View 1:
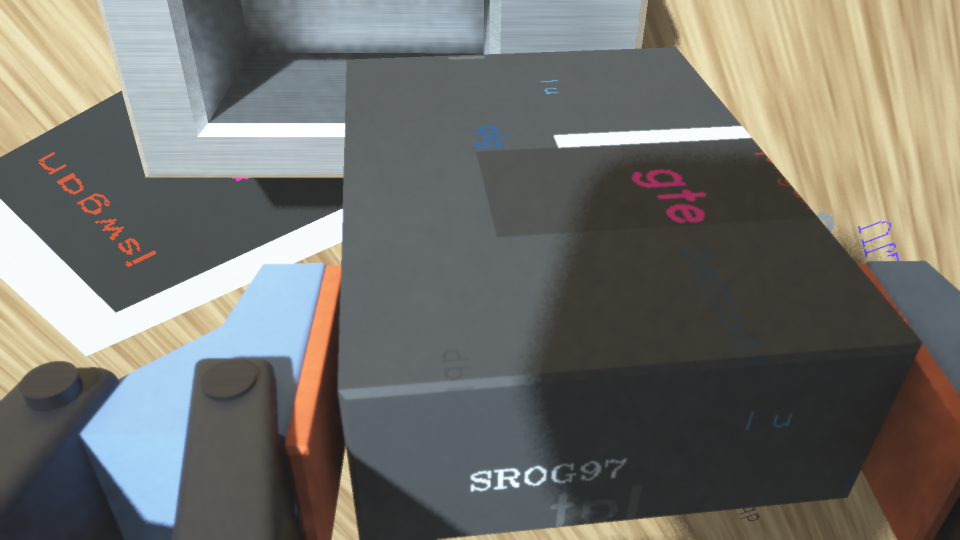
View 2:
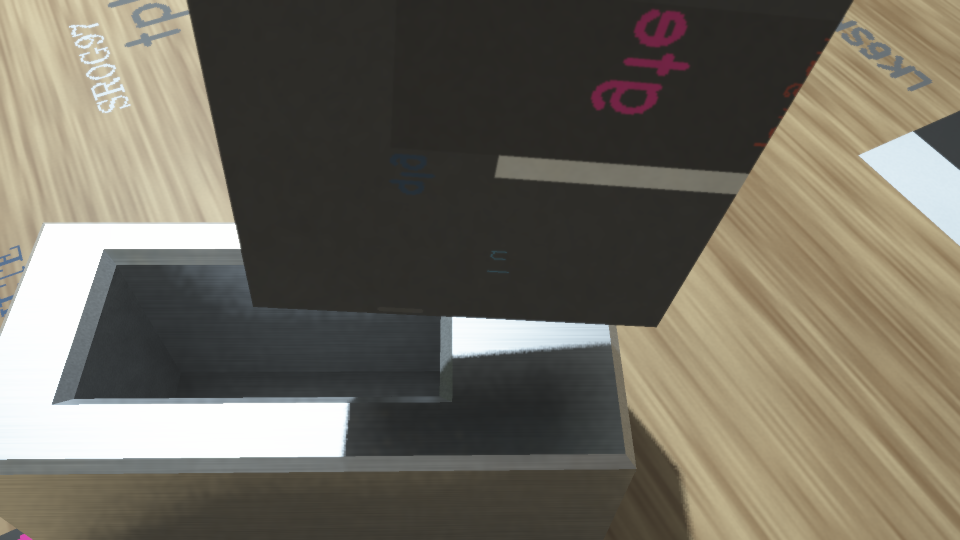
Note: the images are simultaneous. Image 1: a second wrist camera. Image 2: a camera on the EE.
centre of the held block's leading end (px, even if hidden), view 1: [511, 116]
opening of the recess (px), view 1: [341, 66]
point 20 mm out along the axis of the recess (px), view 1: [327, 111]
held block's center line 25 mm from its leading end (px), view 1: [538, 194]
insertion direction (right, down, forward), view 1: [-0.02, -0.59, 0.81]
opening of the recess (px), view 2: [267, 320]
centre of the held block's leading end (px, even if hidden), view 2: [460, 249]
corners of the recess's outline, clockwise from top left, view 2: [112, 258], [441, 257], [439, 390], [68, 392]
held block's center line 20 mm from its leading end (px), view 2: [476, 152]
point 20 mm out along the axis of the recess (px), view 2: [238, 245]
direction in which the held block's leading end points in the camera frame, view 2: [-0.12, 0.57, 0.82]
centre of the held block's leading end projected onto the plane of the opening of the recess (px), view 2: [460, 325]
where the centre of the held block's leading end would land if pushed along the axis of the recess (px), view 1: [506, 71]
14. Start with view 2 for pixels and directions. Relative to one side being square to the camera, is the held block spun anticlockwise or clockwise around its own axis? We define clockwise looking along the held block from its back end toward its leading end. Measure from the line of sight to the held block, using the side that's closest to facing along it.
anticlockwise
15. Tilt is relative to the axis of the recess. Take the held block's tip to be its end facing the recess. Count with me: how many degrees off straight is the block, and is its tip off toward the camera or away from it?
3 degrees, away from the camera.
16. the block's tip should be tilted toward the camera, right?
yes
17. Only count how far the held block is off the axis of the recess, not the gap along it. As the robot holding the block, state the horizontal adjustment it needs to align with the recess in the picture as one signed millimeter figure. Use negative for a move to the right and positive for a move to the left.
+30.4 mm
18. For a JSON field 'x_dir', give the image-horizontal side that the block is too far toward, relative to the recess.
right
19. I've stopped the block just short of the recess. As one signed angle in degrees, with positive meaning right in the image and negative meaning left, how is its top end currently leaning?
5°
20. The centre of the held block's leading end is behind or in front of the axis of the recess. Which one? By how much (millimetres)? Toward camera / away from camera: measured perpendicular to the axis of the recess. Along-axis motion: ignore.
8.1 mm in front
